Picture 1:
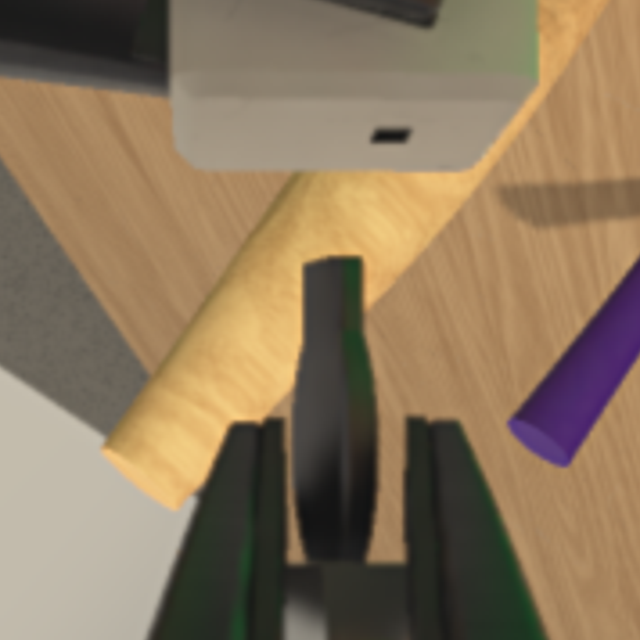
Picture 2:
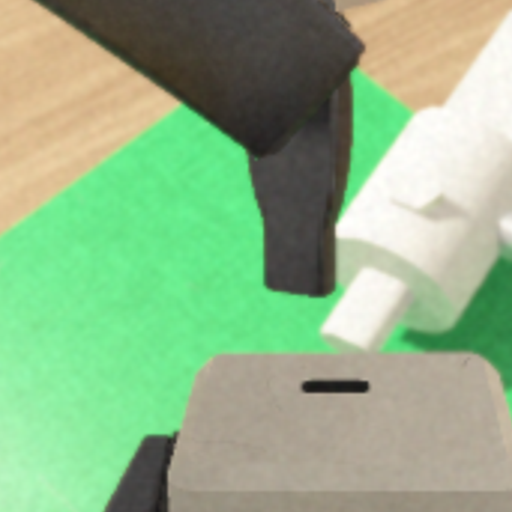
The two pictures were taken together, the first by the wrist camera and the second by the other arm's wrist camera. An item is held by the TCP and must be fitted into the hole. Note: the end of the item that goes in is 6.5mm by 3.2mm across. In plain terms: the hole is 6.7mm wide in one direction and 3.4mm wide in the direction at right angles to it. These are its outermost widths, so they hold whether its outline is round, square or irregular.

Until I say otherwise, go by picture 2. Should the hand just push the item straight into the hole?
No. Turn the item 26° anticlockwise, as seen from its back end. Shift the item 3.2 mm to the right and 5.5 mm further from the camera. Then push it straight in.
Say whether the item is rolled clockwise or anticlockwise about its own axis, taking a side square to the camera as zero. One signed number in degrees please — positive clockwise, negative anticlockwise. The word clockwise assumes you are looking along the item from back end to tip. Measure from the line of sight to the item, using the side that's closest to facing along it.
28
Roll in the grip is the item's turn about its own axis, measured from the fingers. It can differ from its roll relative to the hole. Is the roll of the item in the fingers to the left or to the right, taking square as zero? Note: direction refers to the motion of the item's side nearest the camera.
Left
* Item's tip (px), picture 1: (332, 260)
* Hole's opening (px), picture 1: (390, 136)
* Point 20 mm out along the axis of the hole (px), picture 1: (394, 361)
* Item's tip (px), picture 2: (300, 289)
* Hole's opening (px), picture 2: (335, 386)
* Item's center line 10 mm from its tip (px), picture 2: (299, 181)
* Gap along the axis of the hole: 11.6 mm
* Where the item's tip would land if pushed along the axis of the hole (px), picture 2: (301, 408)
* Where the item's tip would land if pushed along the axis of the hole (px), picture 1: (331, 127)
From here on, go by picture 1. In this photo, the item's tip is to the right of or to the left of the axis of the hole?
Left
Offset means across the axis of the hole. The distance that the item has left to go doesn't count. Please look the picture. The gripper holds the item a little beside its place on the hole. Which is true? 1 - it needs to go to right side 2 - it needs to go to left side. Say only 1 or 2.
1
